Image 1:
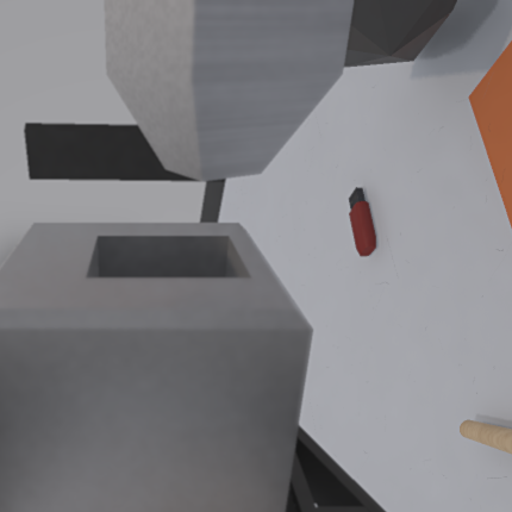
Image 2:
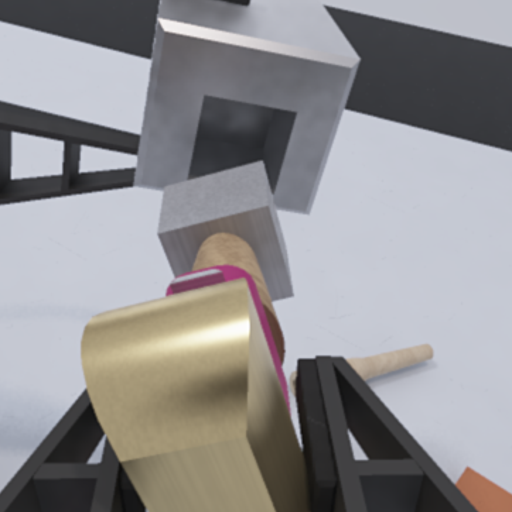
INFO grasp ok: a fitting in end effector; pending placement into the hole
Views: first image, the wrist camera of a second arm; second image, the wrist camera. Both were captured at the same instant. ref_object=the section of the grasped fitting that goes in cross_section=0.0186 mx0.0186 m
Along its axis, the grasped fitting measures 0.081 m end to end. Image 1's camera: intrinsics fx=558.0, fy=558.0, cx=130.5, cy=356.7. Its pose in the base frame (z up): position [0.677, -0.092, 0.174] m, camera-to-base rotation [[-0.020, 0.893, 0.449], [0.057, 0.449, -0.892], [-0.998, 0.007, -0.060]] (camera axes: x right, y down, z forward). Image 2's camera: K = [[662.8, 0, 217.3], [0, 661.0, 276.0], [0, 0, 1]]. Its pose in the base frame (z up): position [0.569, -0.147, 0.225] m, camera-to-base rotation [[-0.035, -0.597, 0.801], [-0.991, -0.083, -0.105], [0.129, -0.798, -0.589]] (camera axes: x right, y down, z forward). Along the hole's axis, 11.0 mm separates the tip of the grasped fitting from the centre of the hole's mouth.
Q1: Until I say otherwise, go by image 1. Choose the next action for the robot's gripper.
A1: Swing the fitting's tail end 2° to the far side, pivoting on its tip. Turn it 28° clockwise, as seen from its tail end. Move the fitting 5.5 mm left and 2.1 mm to the far side. Then guide it straight in.
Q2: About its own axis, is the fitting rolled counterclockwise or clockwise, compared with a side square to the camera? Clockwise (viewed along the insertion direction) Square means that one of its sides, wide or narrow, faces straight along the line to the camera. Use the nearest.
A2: counterclockwise
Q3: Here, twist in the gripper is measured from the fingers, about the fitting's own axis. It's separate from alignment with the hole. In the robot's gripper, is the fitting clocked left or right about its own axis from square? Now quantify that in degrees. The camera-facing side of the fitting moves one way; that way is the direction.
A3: 15° right
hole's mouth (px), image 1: (165, 254)
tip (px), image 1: (212, 171)
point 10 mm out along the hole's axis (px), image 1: (167, 176)
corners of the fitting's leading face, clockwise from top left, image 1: (165, 169), (220, 163), (260, 173), (202, 181)
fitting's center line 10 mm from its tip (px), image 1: (217, 78)
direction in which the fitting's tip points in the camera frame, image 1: [0.01, 0.87, 0.49]
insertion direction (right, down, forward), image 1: [0.01, 0.89, 0.45]
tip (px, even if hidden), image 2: (226, 191)
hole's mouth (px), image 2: (240, 147)
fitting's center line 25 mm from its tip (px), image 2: (227, 258)
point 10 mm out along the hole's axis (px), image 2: (244, 168)
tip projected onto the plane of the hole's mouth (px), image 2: (223, 167)
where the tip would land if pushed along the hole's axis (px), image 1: (207, 260)
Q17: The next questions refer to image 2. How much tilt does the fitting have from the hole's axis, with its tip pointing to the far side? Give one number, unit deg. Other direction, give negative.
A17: 1
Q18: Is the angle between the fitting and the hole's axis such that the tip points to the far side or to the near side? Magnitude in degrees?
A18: 1° to the far side
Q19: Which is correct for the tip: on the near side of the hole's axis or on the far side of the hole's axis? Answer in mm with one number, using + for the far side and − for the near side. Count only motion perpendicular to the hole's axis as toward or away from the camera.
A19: 4.1
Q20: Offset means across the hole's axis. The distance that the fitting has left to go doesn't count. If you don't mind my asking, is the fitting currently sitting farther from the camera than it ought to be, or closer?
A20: farther
